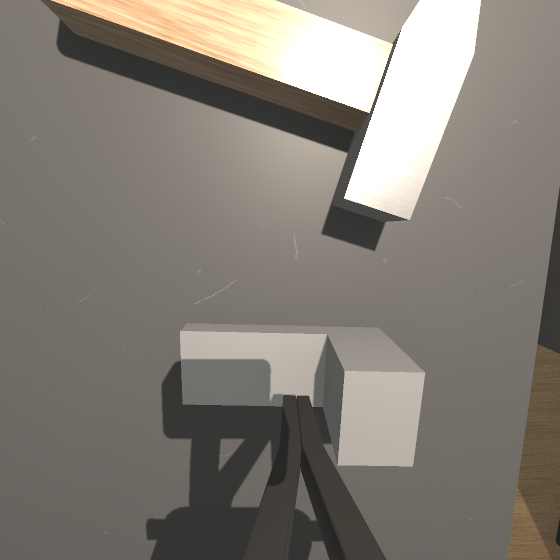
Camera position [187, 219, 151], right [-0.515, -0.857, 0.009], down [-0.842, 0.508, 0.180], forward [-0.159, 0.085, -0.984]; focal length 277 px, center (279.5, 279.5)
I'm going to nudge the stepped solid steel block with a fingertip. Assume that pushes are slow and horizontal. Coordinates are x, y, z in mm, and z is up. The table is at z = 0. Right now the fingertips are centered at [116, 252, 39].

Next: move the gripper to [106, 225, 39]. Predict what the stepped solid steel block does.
It slides along with almost no turn.

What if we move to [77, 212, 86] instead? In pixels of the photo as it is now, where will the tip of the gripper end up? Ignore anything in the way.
[492, 544]

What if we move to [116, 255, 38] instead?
[291, 407]
